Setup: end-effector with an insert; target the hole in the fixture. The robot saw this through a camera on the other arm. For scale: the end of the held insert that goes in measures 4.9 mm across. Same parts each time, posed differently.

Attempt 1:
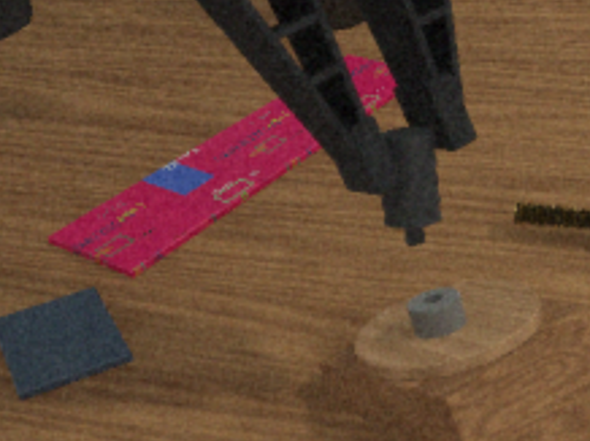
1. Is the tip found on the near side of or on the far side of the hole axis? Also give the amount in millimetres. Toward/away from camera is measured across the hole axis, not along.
near side, 1.1 mm
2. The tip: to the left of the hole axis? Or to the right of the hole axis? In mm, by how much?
left, 0.4 mm
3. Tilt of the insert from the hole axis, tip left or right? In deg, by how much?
left, 9 degrees

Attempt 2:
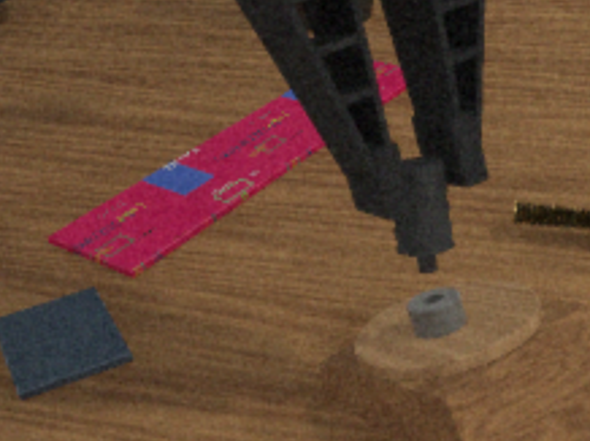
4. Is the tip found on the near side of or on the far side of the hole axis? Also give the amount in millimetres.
near side, 2.1 mm
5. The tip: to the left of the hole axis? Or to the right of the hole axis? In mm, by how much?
right, 0.9 mm
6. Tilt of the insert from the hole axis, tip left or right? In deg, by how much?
left, 8 degrees
